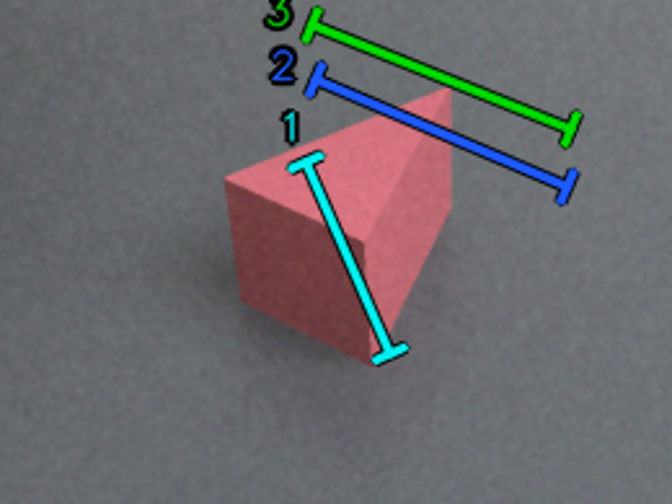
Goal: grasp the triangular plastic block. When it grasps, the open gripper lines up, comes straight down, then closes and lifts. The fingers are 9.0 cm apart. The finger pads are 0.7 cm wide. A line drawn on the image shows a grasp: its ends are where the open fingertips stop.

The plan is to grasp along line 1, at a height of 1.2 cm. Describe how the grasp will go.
It's held firmly, and lifts cleanly.
